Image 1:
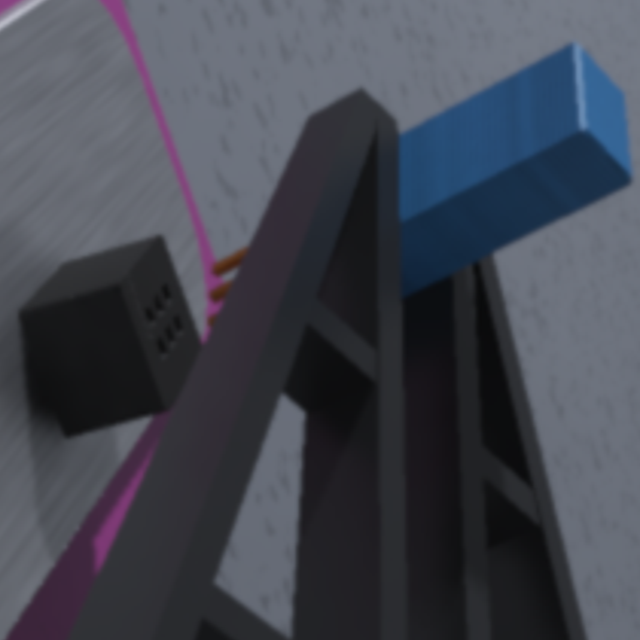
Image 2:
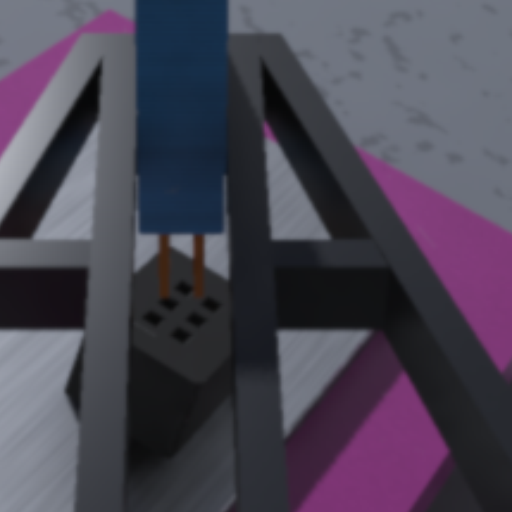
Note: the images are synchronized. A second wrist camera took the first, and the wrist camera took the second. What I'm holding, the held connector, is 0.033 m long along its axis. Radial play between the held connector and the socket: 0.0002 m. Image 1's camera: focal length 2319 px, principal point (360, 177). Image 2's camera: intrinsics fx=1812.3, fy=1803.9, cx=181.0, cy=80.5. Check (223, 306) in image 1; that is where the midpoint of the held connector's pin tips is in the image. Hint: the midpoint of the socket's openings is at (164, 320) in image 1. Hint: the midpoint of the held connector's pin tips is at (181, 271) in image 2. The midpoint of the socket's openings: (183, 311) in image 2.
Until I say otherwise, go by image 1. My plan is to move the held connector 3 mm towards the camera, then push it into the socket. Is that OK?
Not yet. That move goes the wrong way. Tilt the held connector's back end 10° down in the image and 13° away from the camera, pivoting on its tip. Twist it 30° clockwise, as seen from its back end. Shift the held connector 3 mm away from the camera. Then push it straight in.
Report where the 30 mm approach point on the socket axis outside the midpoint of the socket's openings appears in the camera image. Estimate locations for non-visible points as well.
(552, 211)
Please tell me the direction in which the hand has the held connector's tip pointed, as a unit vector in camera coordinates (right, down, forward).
[-0.80, 0.42, 0.43]
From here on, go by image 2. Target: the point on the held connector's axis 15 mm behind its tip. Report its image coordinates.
(181, 111)
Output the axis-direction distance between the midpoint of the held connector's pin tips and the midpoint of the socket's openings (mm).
6
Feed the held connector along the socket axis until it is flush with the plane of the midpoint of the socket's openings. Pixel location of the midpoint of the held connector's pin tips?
(161, 324)
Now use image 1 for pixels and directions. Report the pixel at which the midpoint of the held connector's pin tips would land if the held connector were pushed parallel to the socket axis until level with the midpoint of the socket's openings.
(153, 326)
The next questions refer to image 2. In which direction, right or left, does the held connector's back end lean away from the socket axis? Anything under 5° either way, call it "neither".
Left
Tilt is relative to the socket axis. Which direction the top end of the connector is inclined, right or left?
It is inclined to the left.
